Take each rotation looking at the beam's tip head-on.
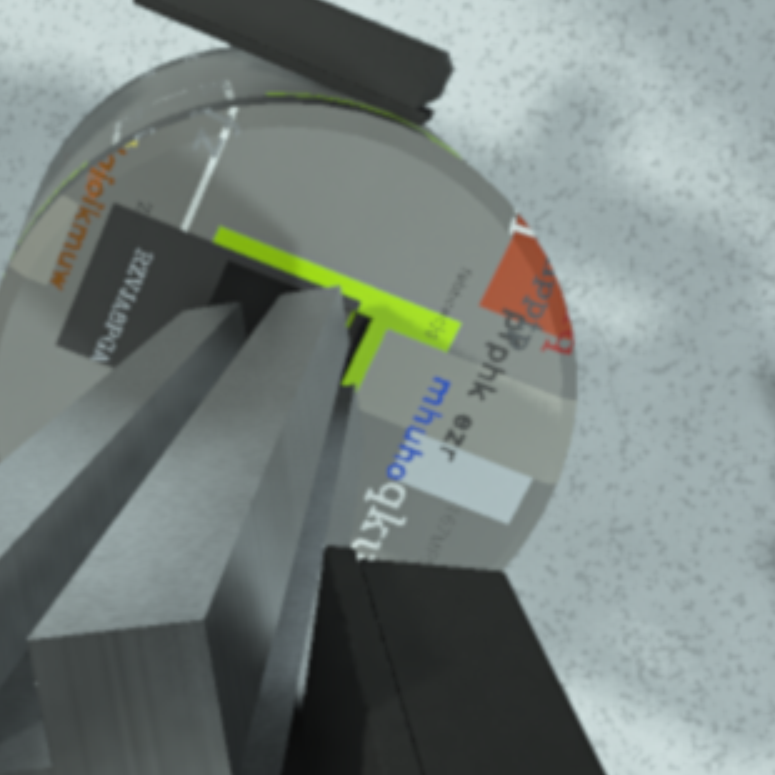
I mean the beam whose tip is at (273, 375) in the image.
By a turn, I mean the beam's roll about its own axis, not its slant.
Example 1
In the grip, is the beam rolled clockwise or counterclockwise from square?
Clockwise
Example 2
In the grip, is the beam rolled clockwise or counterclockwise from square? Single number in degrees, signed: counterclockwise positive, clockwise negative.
-15
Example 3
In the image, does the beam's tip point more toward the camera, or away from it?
Away
